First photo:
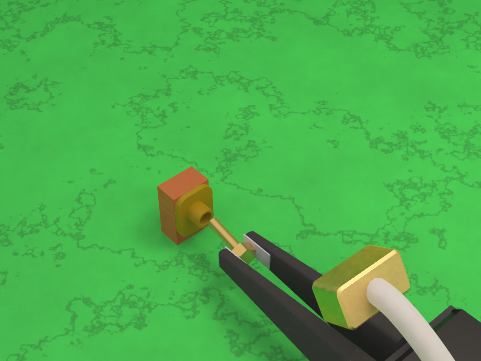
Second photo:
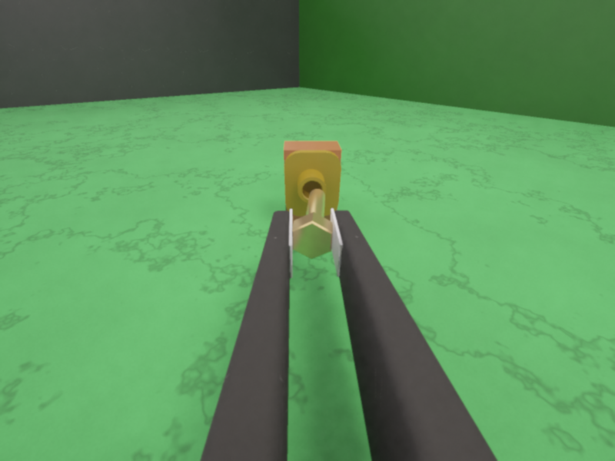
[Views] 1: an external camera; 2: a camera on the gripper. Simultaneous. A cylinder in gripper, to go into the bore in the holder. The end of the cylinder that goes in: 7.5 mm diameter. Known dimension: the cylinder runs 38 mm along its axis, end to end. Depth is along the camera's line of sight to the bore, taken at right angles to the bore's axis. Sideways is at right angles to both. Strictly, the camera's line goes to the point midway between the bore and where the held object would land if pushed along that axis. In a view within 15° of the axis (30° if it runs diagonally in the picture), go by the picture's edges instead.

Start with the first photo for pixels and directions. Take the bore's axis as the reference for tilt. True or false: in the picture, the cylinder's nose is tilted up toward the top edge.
True
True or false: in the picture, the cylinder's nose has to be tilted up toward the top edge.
False
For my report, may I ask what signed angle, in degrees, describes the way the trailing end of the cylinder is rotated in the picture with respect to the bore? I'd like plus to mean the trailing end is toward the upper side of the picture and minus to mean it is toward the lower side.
-6.2°
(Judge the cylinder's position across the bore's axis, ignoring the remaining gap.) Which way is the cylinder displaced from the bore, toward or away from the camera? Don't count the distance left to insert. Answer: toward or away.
away
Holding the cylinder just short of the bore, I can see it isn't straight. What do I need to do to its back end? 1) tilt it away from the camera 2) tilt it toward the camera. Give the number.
1
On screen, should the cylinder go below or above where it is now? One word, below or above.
below
